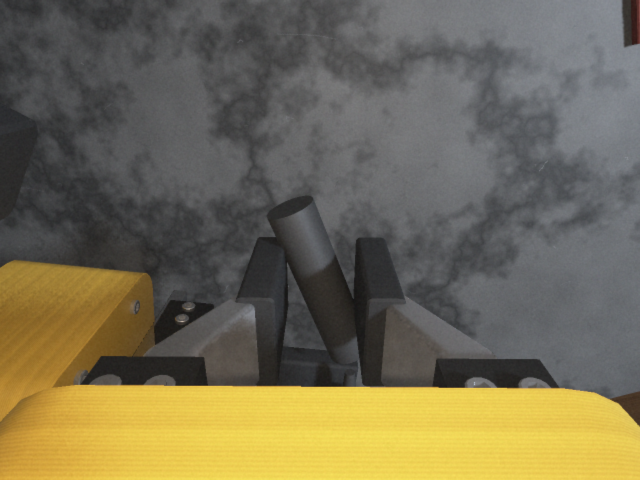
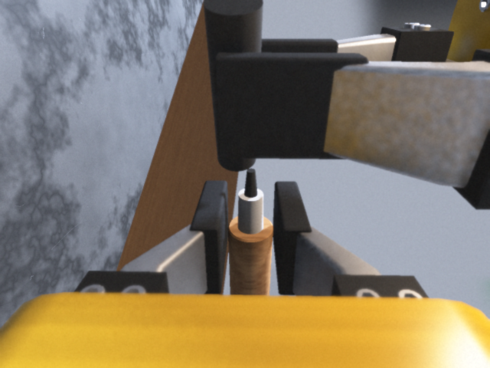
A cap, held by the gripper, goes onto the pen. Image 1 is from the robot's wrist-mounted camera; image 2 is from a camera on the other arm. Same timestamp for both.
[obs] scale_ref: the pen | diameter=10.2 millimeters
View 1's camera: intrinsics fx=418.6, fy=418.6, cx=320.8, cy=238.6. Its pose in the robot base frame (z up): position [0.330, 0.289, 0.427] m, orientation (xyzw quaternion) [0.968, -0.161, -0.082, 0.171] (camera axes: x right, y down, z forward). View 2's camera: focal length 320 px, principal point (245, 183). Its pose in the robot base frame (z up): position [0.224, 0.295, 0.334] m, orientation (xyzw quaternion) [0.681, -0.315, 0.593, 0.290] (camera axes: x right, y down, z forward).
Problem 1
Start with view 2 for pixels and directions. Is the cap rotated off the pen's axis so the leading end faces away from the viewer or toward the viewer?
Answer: away
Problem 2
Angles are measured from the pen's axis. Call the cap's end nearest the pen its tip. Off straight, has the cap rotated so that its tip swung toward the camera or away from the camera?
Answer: Away from the camera
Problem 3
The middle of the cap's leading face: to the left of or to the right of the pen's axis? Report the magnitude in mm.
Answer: 5 mm left
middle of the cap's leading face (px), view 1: (350, 348)
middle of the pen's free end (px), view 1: (349, 372)
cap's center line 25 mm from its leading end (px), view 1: (322, 284)
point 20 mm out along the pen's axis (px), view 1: (352, 317)
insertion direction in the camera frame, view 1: [-0.01, 0.91, 0.41]
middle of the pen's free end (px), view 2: (251, 170)
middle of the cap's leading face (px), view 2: (236, 157)
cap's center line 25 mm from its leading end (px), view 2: (235, 97)
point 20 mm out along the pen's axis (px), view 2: (251, 115)
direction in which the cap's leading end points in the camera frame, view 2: [-0.01, 0.63, 0.78]
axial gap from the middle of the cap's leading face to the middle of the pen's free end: 5 mm
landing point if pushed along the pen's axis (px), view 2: (237, 170)
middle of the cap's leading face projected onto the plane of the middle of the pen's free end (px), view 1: (349, 361)
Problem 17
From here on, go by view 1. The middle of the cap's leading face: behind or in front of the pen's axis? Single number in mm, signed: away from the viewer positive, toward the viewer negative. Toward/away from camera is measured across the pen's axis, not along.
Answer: 5
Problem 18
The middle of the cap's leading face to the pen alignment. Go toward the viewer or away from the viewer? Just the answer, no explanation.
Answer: toward
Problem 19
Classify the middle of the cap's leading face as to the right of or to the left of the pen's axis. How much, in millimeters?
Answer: 0 mm
